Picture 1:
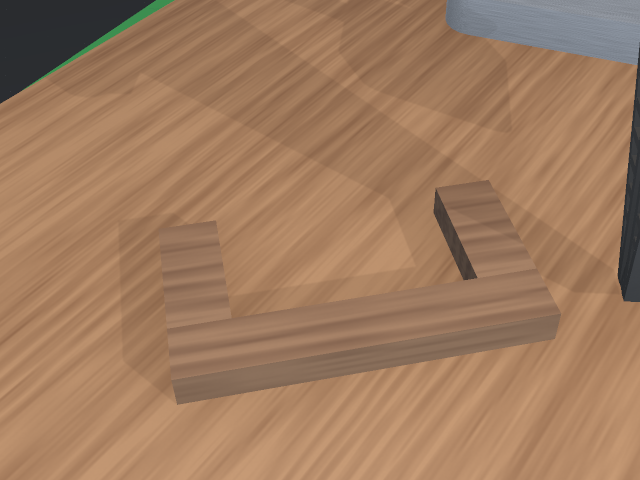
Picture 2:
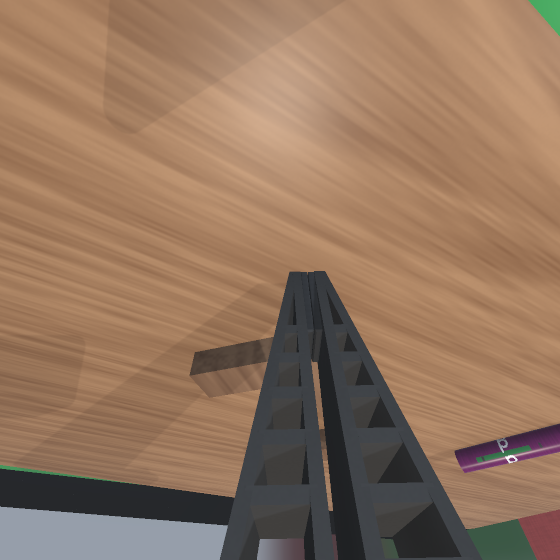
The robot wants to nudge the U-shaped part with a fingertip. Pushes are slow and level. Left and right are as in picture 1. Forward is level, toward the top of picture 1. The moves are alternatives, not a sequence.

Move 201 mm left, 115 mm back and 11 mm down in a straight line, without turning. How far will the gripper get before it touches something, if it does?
About 28 mm

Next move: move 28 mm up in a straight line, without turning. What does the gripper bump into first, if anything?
Nothing

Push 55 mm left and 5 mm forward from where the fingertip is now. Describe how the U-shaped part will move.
It slides along with almost no turn.

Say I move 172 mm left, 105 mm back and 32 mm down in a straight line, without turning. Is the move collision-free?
No.

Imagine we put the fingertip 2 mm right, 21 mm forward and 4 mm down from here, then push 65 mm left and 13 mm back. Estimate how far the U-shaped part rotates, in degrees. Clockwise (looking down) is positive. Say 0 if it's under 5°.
0

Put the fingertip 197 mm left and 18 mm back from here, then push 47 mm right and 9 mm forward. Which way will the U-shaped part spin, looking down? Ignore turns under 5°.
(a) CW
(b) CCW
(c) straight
c
